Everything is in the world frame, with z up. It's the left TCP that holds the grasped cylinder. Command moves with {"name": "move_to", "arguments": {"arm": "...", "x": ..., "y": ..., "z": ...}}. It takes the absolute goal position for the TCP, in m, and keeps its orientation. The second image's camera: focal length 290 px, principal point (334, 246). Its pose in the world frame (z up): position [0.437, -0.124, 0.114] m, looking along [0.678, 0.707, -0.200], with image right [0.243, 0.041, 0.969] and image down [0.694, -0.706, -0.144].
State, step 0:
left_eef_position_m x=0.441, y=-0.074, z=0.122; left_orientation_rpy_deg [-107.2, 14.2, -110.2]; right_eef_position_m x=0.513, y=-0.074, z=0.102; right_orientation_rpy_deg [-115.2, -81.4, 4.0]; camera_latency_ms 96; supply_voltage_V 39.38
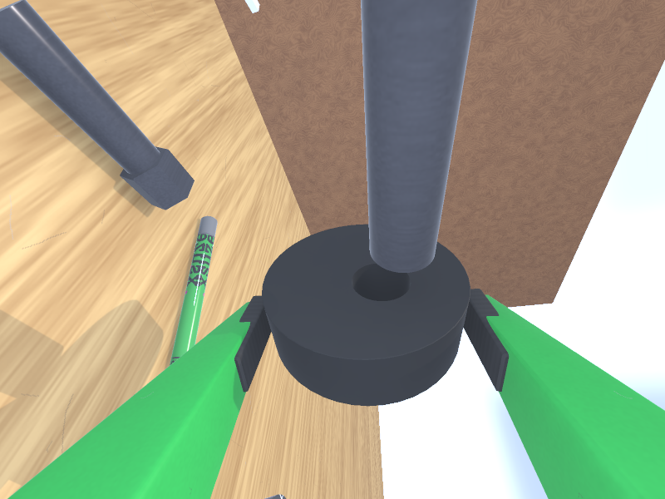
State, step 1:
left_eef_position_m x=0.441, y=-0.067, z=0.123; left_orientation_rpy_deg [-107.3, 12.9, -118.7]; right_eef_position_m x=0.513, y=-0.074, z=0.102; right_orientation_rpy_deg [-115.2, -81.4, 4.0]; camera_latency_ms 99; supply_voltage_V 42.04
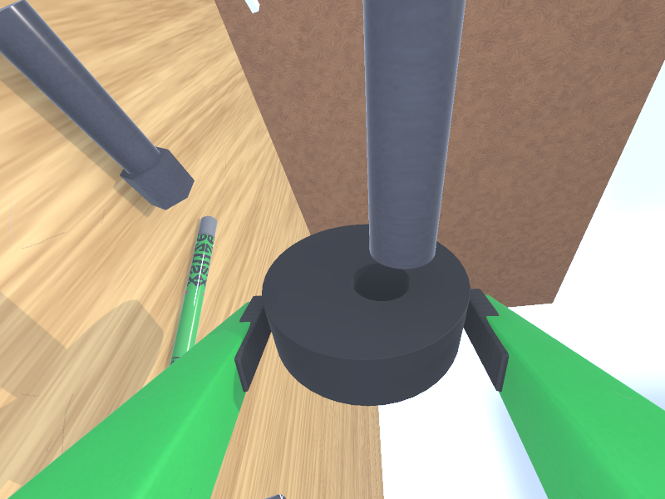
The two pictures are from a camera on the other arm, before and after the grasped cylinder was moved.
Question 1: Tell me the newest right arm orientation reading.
[-115.2, -81.4, 4.0]
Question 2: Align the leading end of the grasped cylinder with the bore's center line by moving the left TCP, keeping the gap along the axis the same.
{"name": "move_to", "arguments": {"arm": "left", "x": 0.441, "y": -0.065, "z": 0.118}}
